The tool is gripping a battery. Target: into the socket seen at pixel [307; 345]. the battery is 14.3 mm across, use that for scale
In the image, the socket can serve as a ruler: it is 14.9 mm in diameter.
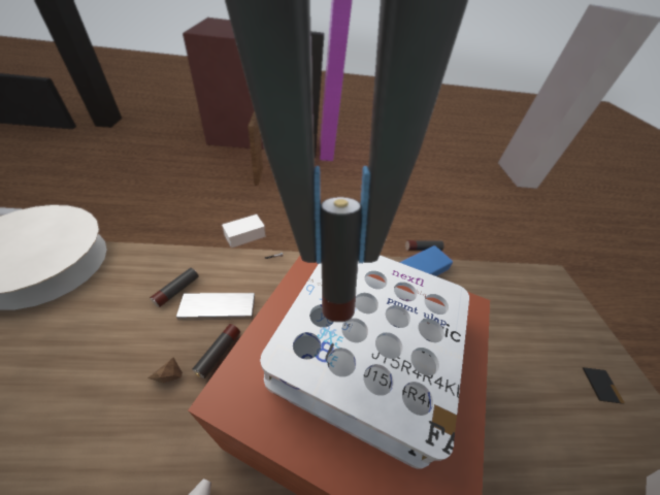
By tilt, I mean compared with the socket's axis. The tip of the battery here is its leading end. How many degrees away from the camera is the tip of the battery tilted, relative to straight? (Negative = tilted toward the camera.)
-12°
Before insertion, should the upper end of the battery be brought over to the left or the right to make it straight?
right
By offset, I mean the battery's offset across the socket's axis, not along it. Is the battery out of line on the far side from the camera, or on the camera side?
On the far side from the camera, 1.8 mm.
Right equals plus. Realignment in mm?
-12.0 mm
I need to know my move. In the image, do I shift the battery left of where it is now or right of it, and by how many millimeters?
Left of it, 12.0 mm
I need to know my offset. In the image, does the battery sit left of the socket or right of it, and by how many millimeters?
Right of it, 12.0 mm
